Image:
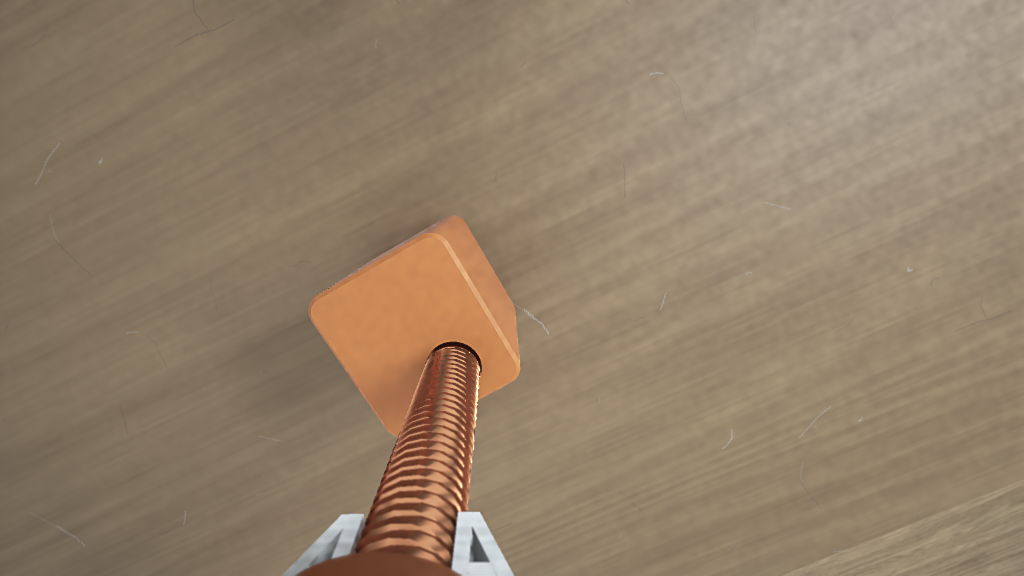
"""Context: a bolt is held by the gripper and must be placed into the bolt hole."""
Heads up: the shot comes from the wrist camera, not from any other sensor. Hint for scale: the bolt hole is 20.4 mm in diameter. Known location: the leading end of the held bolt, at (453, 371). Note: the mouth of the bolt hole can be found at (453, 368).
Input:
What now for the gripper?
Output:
It's lined up and straight, so guide it straight in.
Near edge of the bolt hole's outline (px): (460, 342)
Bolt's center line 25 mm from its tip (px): (445, 403)
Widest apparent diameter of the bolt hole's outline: 57 px
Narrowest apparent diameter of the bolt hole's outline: 53 px
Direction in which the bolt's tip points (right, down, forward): [-0.02, -0.23, 0.97]

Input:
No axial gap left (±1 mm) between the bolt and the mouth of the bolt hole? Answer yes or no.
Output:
No
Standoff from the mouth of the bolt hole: 3.2 mm
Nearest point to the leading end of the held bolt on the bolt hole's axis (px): (452, 371)
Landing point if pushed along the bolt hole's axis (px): (453, 368)
